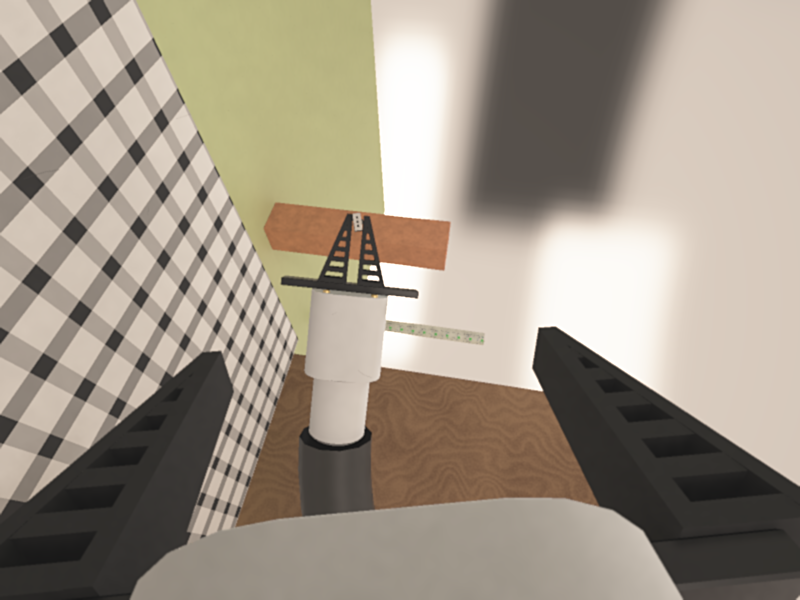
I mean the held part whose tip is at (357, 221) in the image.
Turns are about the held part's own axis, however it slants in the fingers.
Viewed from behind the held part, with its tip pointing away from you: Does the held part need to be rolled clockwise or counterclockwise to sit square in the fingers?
counterclockwise
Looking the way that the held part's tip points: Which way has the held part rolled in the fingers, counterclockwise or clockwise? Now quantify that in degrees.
clockwise, 13.1°
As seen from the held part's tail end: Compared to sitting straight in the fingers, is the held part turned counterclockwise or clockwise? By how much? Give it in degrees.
clockwise, 13.1°
